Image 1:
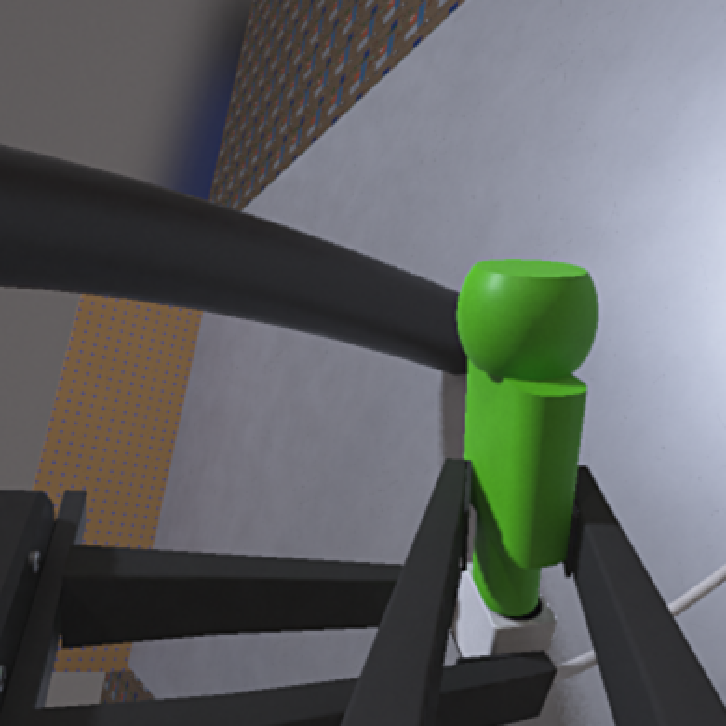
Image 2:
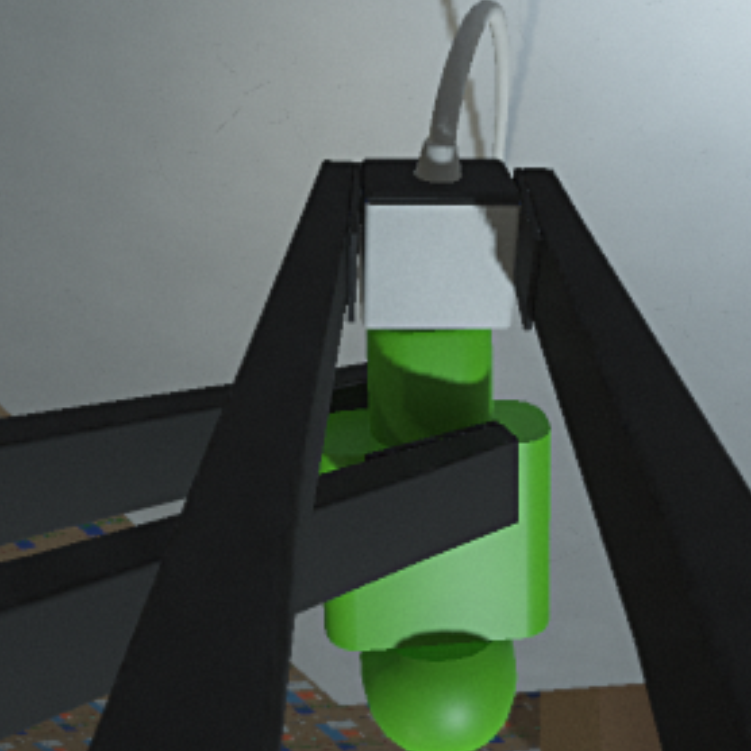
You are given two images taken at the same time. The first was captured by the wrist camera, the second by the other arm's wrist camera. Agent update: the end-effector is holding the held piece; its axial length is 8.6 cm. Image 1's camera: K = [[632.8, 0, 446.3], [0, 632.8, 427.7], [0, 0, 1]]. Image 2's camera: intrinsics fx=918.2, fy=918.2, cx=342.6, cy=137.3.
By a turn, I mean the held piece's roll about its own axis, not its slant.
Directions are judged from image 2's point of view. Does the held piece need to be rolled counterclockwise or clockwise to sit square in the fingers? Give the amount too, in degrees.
Counterclockwise, 18°

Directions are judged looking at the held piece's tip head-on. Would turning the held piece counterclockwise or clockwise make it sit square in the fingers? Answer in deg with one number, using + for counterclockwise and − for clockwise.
18

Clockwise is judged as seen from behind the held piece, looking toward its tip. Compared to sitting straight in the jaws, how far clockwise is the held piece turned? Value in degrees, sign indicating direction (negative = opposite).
-18
